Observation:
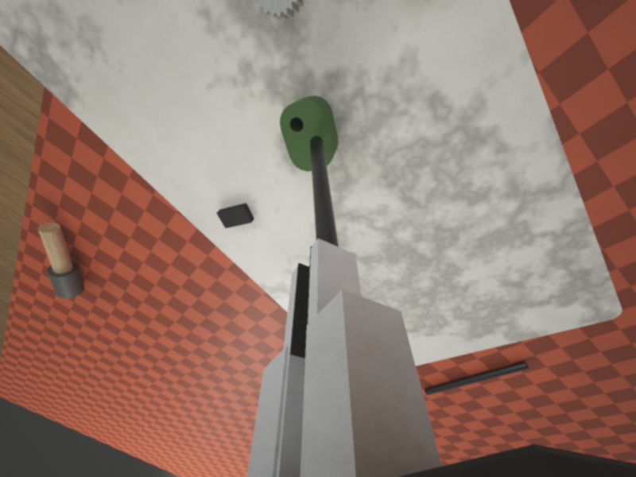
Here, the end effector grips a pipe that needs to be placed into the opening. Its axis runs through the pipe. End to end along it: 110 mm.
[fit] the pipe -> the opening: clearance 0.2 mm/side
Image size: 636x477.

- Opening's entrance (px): [296, 124]
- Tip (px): [316, 142]
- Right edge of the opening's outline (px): [303, 125]
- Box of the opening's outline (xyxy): [289, 117, 303, 132]
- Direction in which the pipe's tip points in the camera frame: [-0.07, -0.68, 0.73]
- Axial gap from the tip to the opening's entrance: 4 mm
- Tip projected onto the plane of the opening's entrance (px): [317, 140]

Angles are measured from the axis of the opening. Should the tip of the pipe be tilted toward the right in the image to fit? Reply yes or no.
yes

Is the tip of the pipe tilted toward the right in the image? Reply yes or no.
no

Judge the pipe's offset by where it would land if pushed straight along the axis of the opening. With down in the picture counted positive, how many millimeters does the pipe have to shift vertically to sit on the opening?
-8 mm

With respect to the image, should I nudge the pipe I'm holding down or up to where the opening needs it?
up

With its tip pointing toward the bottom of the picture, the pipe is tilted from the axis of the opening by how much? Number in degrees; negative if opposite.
-9

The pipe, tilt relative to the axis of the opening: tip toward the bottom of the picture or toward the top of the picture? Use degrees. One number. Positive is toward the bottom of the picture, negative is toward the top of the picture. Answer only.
-9
